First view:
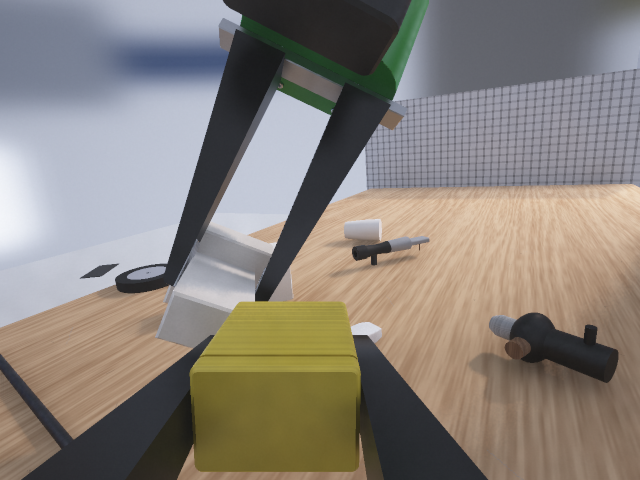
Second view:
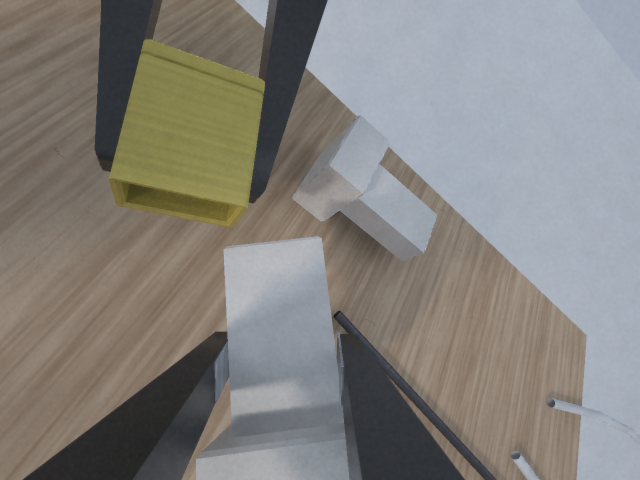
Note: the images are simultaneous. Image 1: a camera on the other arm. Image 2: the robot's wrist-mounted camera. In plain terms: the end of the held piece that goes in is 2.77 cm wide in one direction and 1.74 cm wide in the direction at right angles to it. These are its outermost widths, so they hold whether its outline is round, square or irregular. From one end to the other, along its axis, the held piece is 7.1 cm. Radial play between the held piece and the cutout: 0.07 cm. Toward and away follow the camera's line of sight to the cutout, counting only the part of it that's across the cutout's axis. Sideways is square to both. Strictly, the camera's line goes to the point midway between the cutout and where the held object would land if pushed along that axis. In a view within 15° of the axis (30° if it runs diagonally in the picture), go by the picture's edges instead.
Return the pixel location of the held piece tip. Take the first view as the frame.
x=205, y=328

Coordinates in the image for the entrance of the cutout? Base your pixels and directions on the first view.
x=291, y=337

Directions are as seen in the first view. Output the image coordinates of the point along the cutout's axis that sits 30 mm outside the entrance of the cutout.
x=297, y=306

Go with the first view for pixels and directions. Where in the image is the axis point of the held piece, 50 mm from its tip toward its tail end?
x=219, y=278

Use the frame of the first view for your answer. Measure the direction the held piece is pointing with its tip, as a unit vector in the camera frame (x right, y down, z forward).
[0.17, 0.23, -0.96]

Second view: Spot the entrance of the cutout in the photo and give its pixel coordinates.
x=180, y=206

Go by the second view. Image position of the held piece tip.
x=275, y=248

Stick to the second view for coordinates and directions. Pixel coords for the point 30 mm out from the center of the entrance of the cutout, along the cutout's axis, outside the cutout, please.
x=159, y=315

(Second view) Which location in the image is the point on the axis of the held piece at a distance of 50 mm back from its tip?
x=291, y=427

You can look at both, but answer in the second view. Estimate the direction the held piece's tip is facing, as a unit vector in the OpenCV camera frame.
[-0.12, -0.96, 0.27]

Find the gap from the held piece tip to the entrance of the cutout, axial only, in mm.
7.0 mm

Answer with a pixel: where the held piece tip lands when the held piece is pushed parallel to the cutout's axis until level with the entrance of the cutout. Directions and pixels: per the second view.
x=278, y=226

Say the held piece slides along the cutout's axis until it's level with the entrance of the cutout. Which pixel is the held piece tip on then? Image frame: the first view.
x=198, y=337

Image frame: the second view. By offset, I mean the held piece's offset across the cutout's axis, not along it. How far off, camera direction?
4.1 mm too far from the camera.

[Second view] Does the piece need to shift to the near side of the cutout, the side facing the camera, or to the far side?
near

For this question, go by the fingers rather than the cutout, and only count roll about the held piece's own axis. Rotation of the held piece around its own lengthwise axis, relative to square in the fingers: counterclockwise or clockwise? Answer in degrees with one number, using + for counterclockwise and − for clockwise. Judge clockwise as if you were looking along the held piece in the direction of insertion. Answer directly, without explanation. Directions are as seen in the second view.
0

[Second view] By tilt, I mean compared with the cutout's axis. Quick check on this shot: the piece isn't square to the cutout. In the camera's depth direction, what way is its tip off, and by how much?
Away from the camera, 4°

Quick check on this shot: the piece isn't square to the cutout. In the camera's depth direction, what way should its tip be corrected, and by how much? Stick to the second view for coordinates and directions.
Toward the camera, 4°

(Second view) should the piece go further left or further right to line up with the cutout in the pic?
further left

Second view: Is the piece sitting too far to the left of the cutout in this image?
No

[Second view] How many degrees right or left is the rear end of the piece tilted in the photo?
11° right.

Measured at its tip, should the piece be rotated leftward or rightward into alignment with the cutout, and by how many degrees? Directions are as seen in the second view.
Rightward, 11°

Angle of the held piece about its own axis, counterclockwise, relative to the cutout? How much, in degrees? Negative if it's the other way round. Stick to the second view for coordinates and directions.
24
